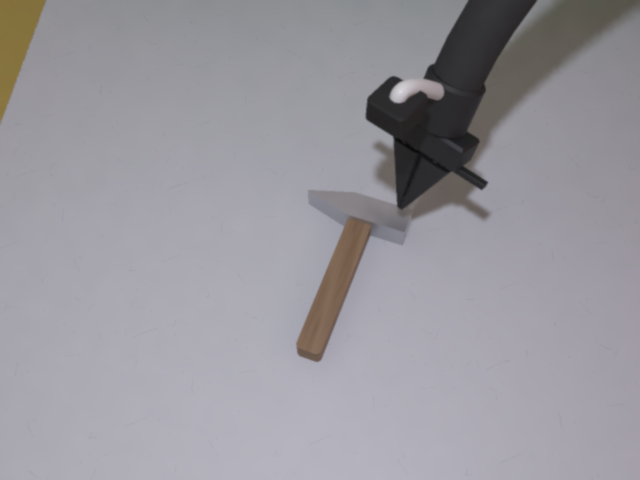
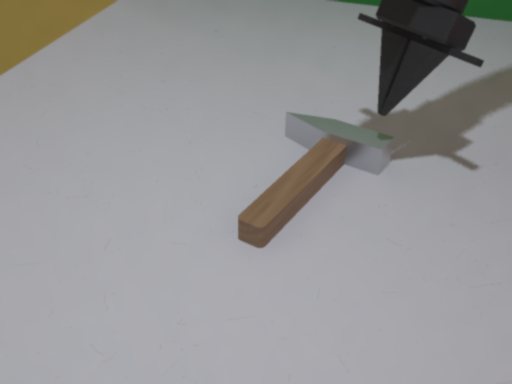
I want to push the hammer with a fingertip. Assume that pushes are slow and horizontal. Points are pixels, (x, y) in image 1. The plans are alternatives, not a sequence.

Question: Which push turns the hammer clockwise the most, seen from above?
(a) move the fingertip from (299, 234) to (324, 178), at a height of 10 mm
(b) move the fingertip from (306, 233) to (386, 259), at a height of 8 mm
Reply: (a)
